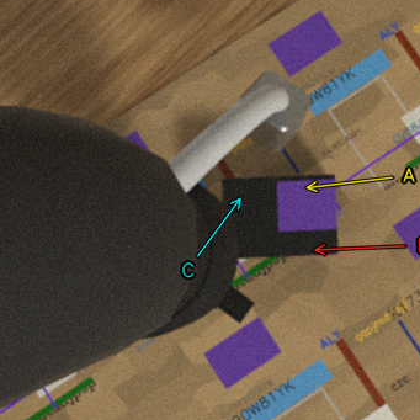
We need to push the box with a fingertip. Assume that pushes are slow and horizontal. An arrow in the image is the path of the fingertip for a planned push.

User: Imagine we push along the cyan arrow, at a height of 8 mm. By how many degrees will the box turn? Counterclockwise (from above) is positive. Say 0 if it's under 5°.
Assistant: -19

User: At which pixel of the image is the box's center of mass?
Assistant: [281, 218]

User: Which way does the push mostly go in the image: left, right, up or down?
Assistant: up
